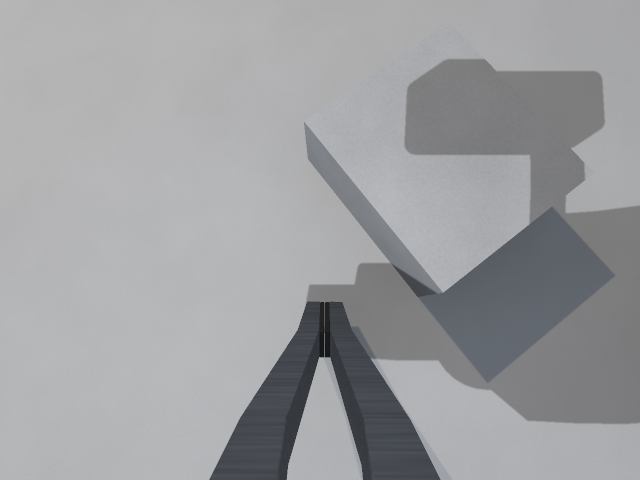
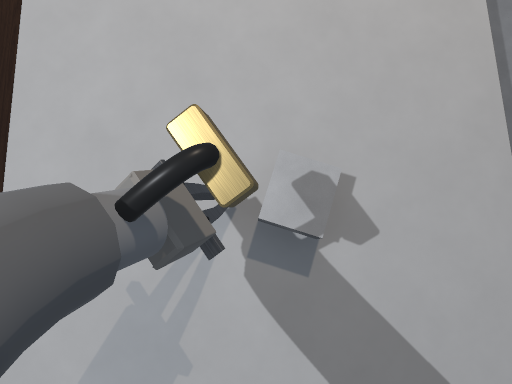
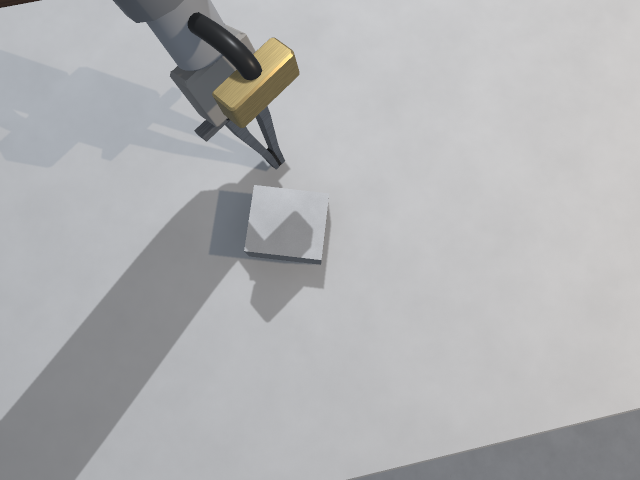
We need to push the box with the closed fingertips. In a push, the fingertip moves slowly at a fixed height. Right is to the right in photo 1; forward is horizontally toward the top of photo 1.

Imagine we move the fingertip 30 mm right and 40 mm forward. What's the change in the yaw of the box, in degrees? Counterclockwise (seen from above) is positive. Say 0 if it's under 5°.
0
